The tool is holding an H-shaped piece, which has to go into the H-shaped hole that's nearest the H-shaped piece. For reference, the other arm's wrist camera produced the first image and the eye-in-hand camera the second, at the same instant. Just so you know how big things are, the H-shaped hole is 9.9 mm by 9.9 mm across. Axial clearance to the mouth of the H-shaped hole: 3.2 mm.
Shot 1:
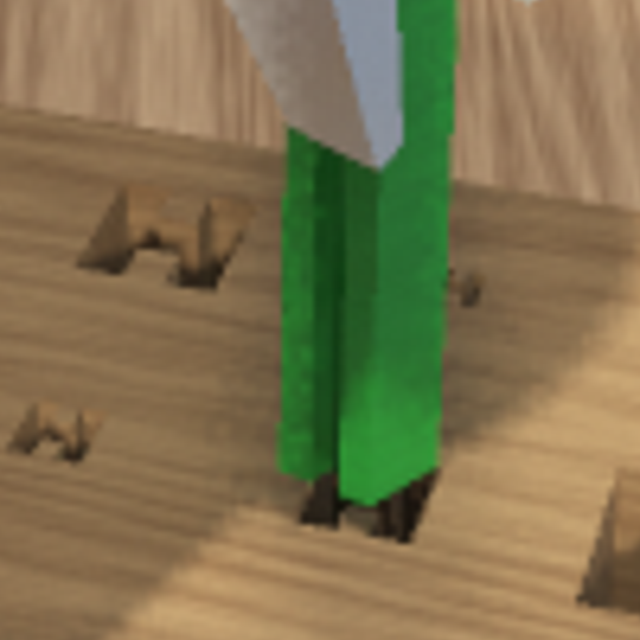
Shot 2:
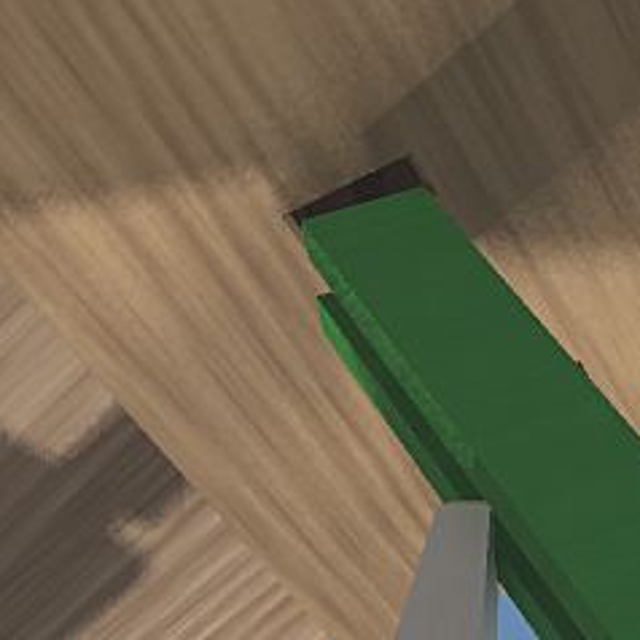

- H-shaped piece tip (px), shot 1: [359, 467]
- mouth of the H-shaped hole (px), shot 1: [369, 490]
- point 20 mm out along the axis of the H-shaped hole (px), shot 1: [364, 310]
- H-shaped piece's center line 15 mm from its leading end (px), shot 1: [363, 306]
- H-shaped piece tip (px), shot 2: [372, 259]
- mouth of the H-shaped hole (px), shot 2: [379, 235]
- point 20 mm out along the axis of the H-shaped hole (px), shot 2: [419, 409]
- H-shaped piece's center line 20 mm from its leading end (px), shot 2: [477, 394]
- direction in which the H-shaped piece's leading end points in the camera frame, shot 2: [-0.46, -0.59, 0.66]
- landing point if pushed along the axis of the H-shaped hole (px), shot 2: [366, 234]
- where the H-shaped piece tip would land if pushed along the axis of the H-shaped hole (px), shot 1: [359, 495]
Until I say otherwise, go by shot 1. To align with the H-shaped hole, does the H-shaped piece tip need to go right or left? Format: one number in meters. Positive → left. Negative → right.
-0.0008
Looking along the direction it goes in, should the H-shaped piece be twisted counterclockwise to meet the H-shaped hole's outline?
Yes.
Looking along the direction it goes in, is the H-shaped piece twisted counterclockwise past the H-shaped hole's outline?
No.
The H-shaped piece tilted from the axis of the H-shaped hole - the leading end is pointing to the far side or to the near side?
near side
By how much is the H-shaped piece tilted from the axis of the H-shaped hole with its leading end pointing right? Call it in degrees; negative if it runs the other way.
-3
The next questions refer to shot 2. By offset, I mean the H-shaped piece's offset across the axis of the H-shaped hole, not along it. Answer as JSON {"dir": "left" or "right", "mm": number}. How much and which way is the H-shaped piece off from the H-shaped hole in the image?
{"dir": "left", "mm": 0.9}
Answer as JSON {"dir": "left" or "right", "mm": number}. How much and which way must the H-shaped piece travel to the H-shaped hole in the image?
{"dir": "right", "mm": 0.9}
